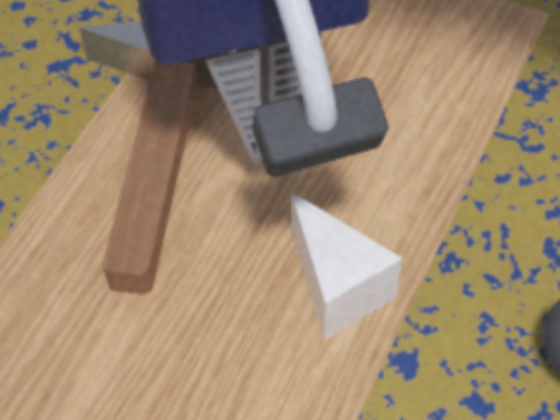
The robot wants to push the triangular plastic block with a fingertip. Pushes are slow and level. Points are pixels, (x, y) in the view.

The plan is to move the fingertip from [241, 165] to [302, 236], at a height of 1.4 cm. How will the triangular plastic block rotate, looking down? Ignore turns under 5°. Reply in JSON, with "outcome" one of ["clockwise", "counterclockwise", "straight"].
{"outcome": "straight"}
